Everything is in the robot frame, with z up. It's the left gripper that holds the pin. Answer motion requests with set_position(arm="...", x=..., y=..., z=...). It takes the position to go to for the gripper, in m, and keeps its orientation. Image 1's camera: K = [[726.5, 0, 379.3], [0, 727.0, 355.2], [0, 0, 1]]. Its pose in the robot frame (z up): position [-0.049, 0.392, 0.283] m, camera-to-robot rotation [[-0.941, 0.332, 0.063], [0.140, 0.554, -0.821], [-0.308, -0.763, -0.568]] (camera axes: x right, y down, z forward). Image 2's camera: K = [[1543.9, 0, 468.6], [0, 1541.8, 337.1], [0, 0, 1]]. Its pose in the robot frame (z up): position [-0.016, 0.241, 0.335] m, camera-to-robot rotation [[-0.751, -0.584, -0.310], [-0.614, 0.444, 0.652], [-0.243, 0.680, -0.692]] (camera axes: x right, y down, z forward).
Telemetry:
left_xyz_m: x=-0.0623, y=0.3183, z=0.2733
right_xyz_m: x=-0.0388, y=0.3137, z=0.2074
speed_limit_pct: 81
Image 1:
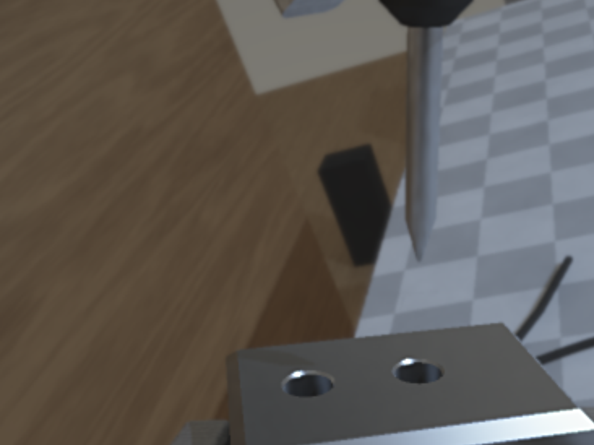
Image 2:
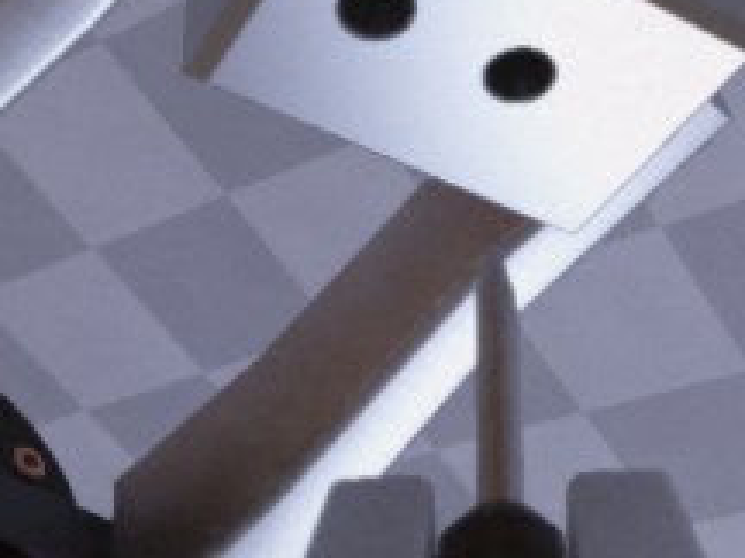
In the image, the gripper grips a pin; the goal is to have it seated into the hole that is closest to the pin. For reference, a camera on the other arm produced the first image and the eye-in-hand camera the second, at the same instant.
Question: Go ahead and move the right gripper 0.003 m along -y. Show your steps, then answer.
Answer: Now at x=-0.0388, y=0.3137, z=0.2074
Move by x=0.0000, y=-0.0030, z=0.0000
x: -0.0388 + 0.0000 = -0.0388
y: 0.3137 - 0.0030 = 0.3107
z: 0.2074 + 0.0000 = 0.2074
Answer: set_position(arm="right", x=-0.0388, y=0.3107, z=0.2074)
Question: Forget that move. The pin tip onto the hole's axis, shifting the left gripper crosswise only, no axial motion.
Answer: set_position(arm="left", x=-0.0631, y=0.3136, z=0.2725)
